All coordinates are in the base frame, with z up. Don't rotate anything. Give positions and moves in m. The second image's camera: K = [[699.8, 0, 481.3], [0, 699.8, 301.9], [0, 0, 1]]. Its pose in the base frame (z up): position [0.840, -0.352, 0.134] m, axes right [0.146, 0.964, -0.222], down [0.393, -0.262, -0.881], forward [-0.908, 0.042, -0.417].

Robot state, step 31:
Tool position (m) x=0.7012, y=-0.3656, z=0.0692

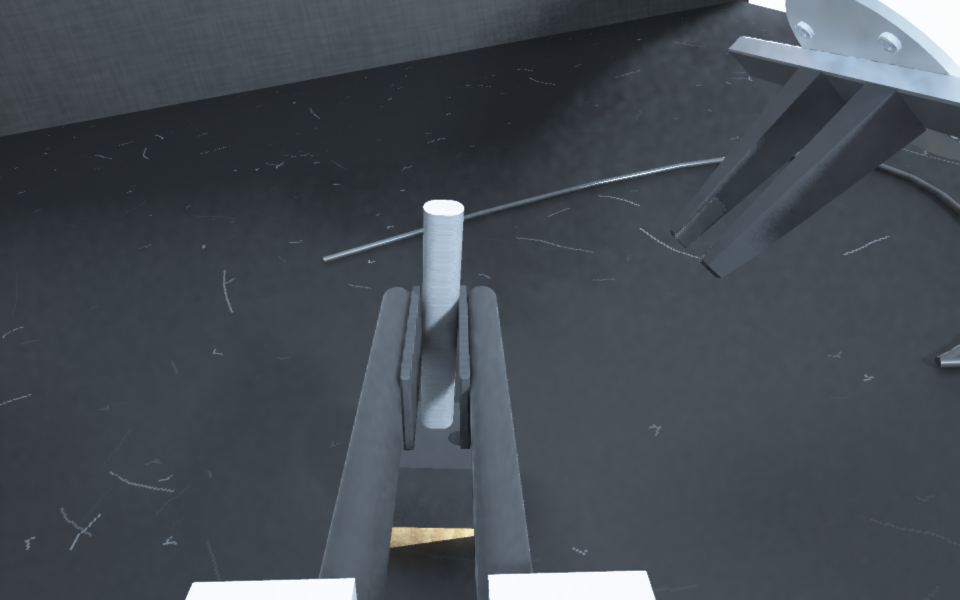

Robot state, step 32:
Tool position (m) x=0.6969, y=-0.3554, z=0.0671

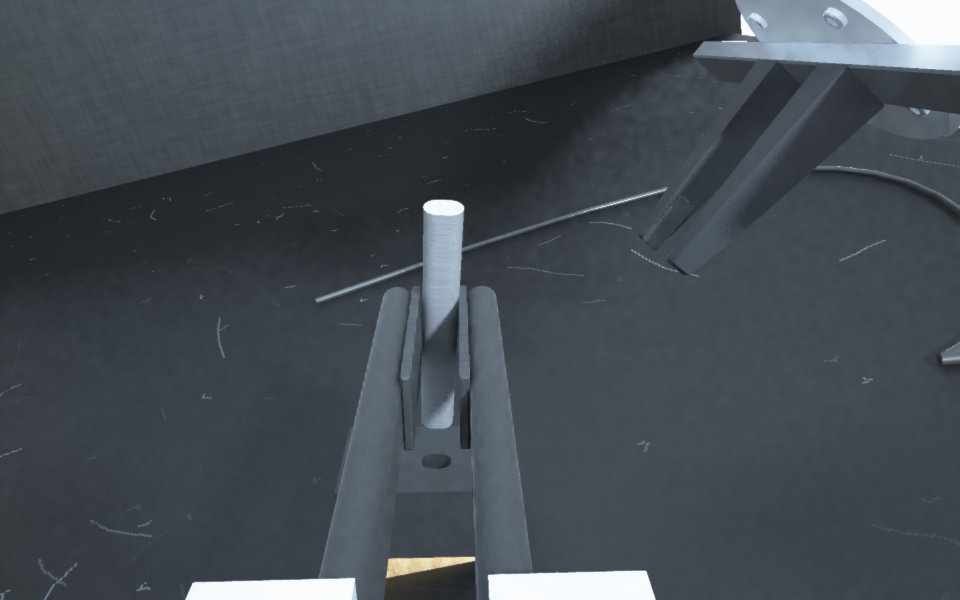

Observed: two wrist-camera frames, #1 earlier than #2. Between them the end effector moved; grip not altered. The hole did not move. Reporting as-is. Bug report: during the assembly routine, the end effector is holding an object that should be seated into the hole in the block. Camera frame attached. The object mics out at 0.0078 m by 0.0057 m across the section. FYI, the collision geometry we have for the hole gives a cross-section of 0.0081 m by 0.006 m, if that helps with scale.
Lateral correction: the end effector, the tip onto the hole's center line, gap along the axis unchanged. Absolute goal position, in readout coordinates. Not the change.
x=0.6939, y=-0.3557, z=0.0672
